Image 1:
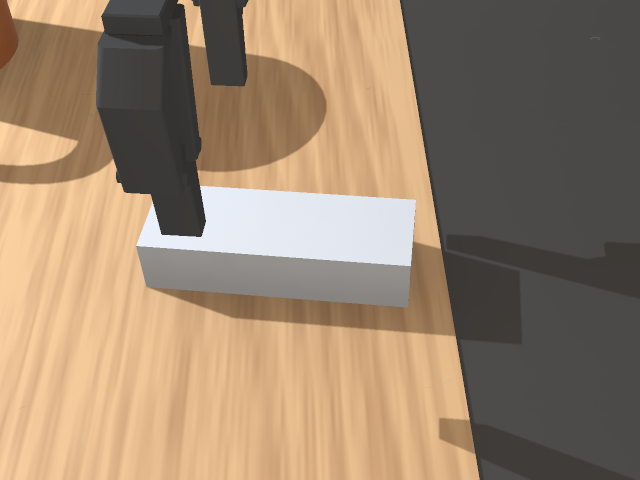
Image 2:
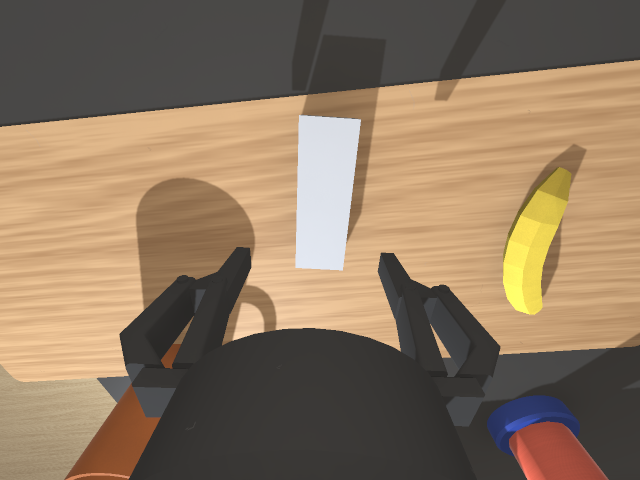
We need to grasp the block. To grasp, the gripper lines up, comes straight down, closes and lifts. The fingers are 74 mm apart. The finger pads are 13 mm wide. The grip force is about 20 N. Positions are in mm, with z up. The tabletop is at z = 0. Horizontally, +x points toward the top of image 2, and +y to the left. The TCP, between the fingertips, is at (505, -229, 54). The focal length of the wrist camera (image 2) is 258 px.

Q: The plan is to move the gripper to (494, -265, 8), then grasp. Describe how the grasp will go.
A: A finger hits the block on the way in.

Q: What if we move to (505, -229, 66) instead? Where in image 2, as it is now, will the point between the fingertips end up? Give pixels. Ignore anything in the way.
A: (314, 271)

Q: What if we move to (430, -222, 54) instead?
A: (305, 351)
